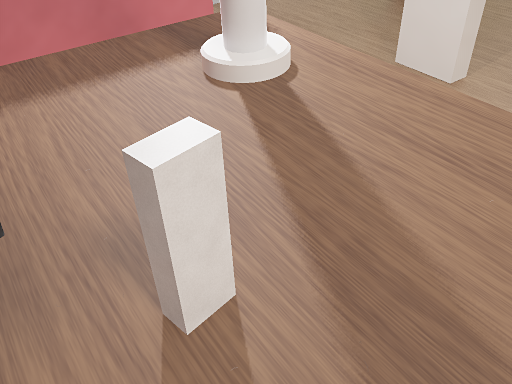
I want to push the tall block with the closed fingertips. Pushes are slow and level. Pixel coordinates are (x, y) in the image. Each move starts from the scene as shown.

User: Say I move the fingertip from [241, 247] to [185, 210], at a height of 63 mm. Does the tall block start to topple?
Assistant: Yes

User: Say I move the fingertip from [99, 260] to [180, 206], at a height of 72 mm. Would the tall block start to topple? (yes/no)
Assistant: yes
